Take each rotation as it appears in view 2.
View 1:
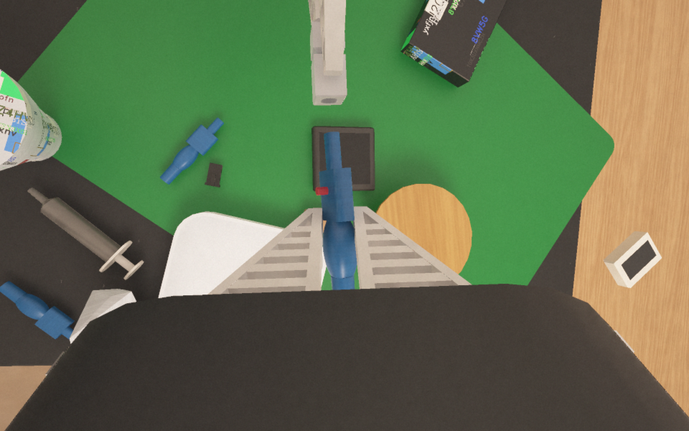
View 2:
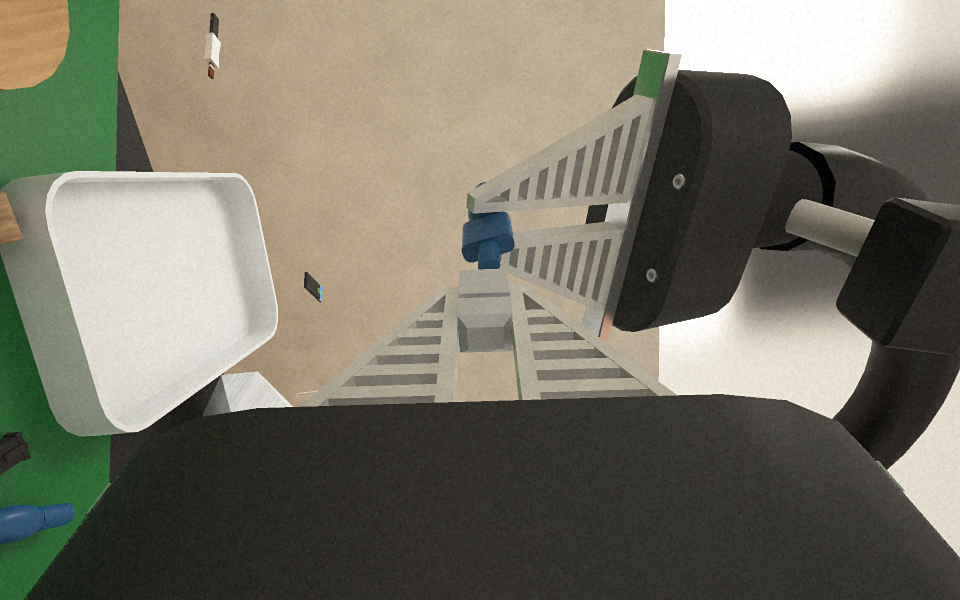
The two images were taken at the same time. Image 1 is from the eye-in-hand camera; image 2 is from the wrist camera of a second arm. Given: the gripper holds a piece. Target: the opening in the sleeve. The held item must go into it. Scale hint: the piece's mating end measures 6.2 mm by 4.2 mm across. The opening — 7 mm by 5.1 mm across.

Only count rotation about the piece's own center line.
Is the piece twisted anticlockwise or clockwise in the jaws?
Anticlockwise
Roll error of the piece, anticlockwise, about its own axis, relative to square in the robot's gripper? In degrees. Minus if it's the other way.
23
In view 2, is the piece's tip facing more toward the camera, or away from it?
Toward
